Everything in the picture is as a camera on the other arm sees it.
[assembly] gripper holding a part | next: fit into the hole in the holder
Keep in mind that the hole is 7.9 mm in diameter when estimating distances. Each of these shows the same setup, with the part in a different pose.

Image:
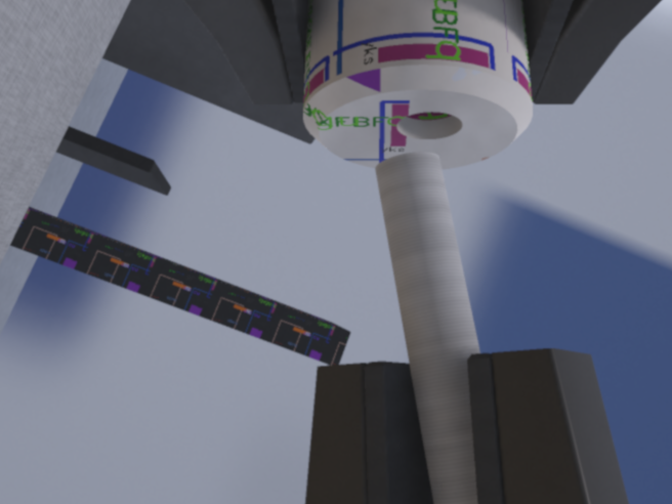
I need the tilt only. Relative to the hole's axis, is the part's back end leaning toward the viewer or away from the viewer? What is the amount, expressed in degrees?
4 degrees away
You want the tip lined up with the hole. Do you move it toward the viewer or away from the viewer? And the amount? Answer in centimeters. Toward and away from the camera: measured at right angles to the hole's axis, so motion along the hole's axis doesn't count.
0.20 cm away

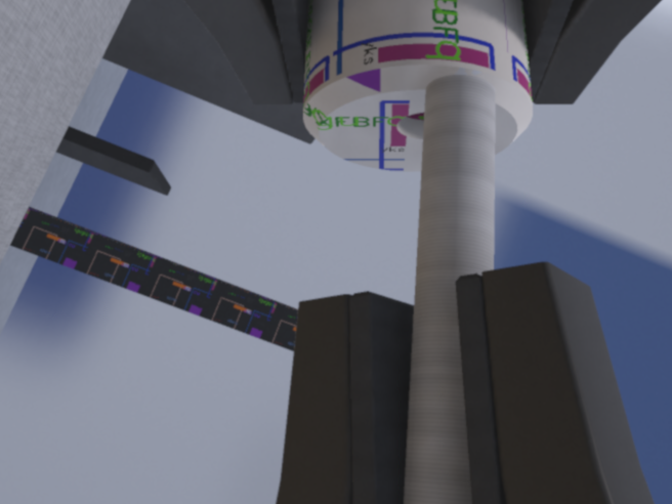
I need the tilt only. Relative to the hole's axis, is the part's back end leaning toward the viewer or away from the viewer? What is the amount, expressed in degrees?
1 degree toward
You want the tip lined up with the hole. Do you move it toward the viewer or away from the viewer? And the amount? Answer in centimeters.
0.94 cm away

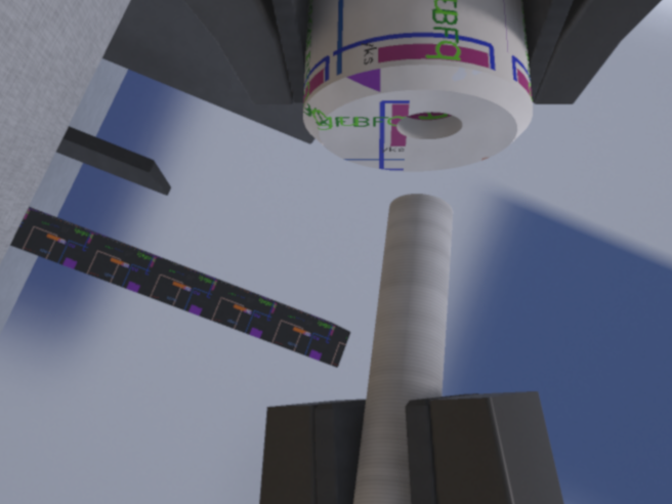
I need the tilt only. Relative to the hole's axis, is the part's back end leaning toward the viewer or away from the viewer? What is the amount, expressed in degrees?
12 degrees toward
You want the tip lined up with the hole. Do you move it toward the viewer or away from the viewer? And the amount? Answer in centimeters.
0.18 cm toward

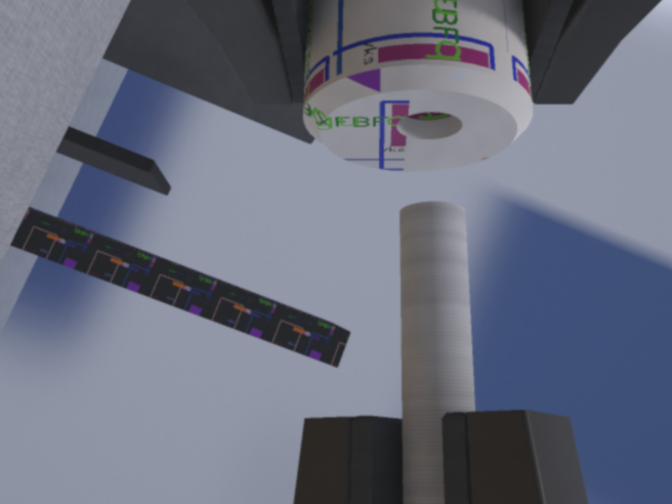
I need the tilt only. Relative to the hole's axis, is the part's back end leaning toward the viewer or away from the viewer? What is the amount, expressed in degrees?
0 degrees
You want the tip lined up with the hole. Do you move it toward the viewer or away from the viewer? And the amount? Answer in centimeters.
0.00 cm

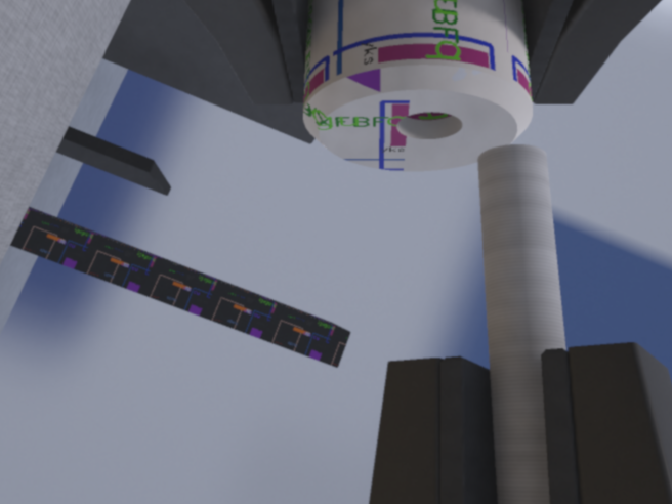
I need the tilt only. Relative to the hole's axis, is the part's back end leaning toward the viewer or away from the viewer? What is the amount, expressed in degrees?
0 degrees
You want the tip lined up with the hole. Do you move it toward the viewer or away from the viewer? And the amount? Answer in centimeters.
0.42 cm away

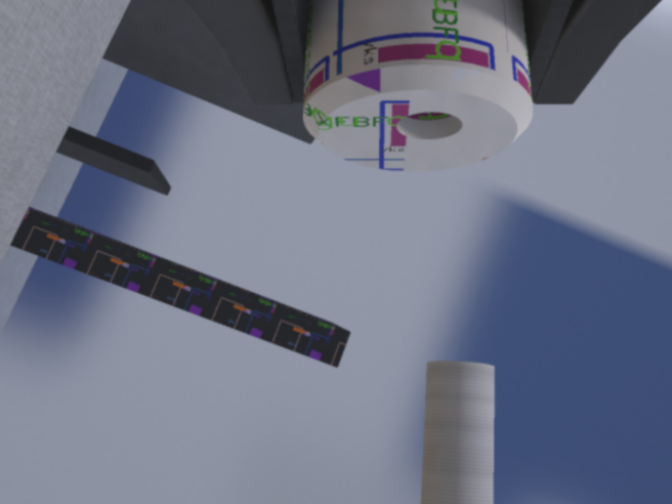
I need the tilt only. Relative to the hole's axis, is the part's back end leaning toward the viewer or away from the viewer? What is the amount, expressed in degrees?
1 degree away
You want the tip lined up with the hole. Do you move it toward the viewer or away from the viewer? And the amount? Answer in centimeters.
0.51 cm toward

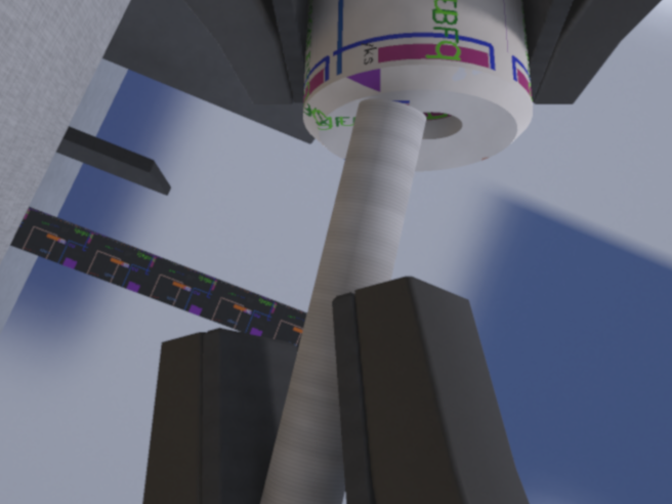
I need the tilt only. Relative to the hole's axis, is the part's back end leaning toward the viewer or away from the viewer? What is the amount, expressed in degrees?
7 degrees away
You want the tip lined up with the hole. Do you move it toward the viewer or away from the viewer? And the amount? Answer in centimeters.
0.87 cm away

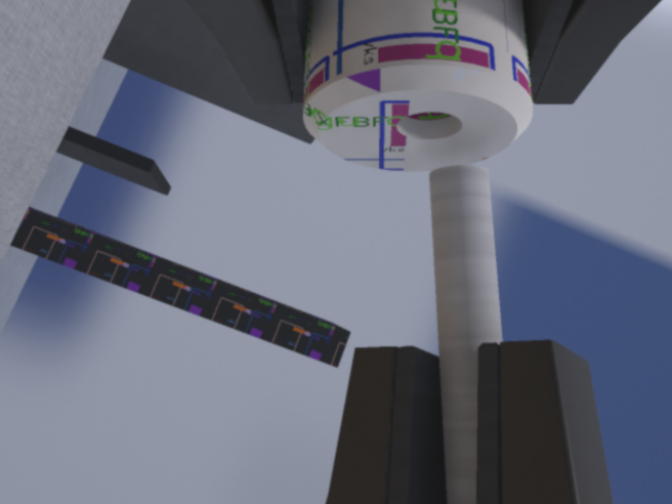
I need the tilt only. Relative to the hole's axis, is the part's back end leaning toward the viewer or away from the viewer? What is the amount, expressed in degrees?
6 degrees away
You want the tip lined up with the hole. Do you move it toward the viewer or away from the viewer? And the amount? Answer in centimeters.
0.68 cm toward
